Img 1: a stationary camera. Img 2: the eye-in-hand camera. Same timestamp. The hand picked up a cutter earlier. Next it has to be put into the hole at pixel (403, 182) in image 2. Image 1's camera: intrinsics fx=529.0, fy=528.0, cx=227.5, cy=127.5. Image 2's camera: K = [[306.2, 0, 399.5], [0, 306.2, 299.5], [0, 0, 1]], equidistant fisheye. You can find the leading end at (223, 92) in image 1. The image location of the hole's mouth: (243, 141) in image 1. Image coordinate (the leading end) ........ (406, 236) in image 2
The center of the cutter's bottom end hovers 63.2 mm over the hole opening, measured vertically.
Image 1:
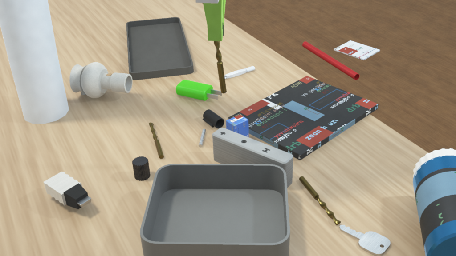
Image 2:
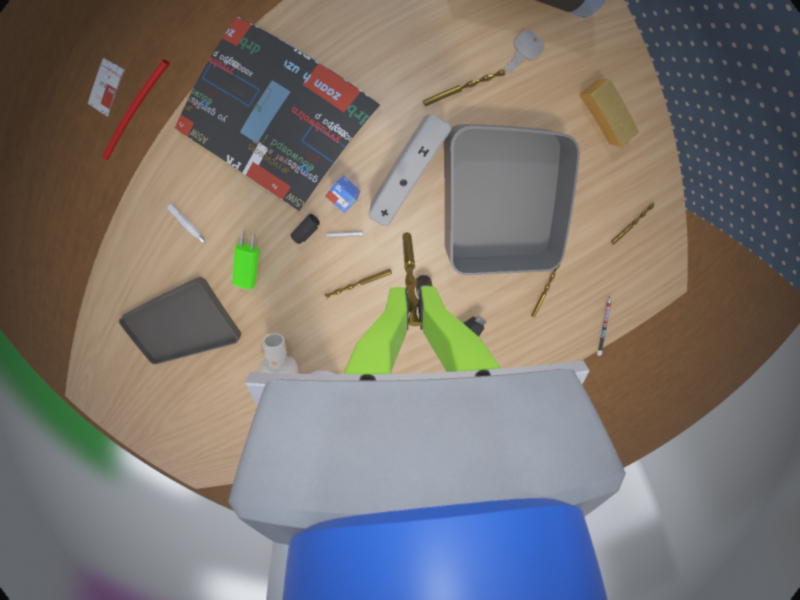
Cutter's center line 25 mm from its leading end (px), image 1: (220, 71)
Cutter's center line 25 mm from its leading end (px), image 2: (408, 256)
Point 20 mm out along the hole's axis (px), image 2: (404, 188)
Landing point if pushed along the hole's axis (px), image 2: (403, 206)
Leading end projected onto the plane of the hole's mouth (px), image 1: (225, 140)
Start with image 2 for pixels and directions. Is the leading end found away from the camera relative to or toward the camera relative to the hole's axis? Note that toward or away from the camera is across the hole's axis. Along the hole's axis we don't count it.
Away
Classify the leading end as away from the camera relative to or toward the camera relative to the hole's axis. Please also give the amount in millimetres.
Away, 20 mm
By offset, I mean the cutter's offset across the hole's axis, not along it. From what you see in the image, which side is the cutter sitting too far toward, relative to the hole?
The left
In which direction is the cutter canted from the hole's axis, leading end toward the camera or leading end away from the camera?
Toward
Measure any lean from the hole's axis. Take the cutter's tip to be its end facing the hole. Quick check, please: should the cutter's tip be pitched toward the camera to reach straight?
No
